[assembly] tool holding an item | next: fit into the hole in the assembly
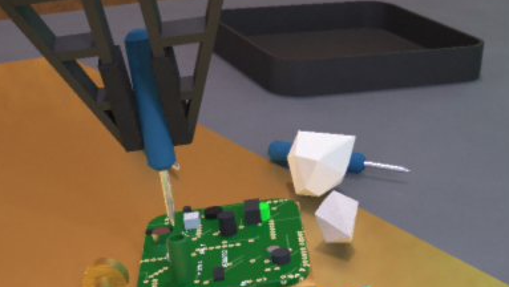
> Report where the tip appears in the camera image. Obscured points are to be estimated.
[173, 225]

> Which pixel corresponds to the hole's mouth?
[176, 237]

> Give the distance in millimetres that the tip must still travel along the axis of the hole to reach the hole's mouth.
5 mm

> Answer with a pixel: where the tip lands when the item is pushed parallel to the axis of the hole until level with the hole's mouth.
[176, 239]

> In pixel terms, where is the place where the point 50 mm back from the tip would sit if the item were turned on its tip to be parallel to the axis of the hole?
[147, 83]

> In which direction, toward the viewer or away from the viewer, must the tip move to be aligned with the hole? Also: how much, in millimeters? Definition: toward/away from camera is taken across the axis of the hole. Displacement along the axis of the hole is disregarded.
Away, 1 mm

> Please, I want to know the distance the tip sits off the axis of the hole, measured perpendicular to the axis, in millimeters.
1 mm
